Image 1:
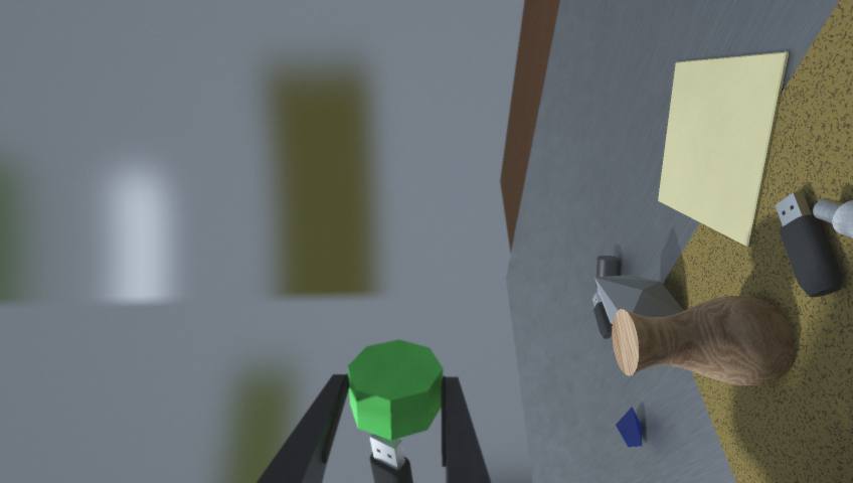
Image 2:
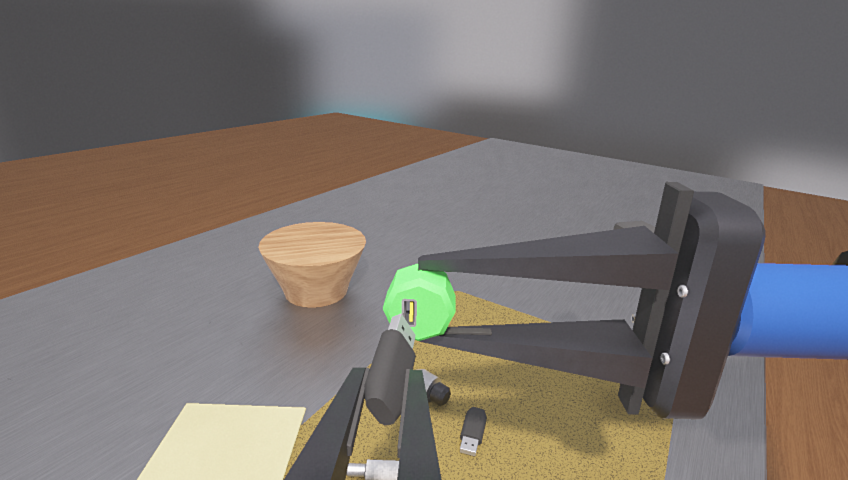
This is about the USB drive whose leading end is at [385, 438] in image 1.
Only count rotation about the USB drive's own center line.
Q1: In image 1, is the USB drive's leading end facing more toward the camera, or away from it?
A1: Toward
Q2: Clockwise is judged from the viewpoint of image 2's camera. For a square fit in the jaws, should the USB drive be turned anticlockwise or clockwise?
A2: Clockwise
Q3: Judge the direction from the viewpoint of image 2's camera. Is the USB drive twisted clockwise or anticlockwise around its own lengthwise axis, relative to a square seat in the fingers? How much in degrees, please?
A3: Anticlockwise, 30.8 deg
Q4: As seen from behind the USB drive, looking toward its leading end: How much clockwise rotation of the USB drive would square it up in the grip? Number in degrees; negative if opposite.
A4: 30.8
